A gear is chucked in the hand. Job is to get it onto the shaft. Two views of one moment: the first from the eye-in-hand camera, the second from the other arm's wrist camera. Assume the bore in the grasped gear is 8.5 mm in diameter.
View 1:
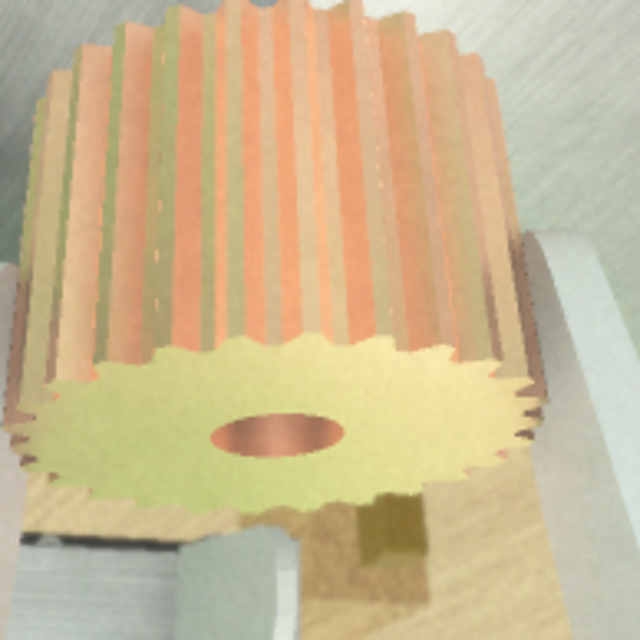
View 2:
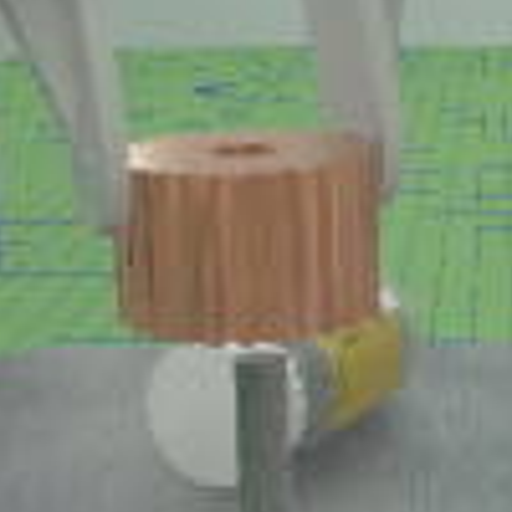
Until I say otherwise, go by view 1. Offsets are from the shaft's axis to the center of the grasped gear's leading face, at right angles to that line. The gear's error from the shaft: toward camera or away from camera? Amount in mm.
Toward camera, 3 mm.
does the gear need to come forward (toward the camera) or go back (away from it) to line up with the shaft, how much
back, 3 mm
